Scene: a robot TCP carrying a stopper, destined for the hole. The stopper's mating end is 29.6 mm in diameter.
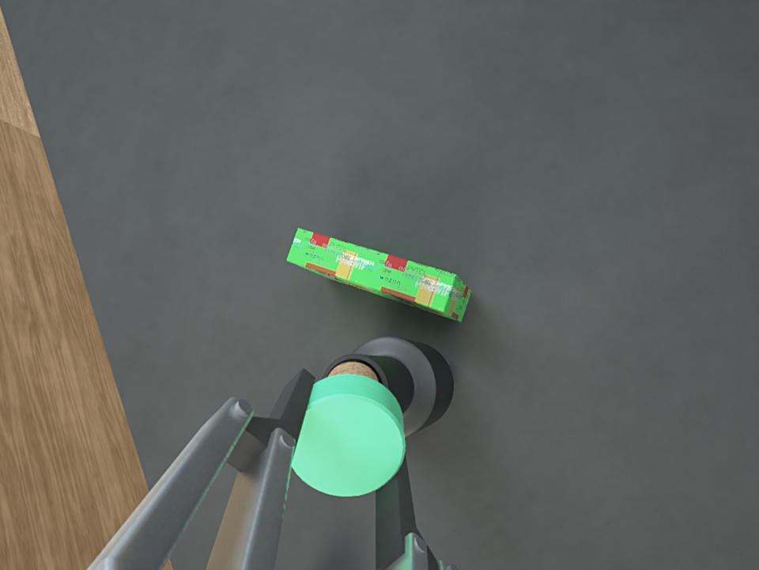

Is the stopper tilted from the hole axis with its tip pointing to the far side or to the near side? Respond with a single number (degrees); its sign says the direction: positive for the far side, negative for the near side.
17
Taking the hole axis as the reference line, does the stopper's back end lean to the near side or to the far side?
Near side
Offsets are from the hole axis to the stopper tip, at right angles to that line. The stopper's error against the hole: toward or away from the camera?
Toward
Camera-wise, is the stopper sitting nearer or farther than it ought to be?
nearer
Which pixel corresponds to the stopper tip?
x=352, y=385
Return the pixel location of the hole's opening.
x=352, y=391
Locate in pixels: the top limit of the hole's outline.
x=350, y=358
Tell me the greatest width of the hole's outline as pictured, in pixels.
67 px
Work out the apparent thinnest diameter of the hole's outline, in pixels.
60 px
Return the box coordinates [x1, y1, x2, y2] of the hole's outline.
[323, 358, 383, 425]
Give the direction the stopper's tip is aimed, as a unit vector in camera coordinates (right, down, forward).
[-0.01, -0.28, 0.96]
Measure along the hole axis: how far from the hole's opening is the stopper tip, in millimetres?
9.5 mm
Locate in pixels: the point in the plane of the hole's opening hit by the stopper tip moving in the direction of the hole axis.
x=360, y=385
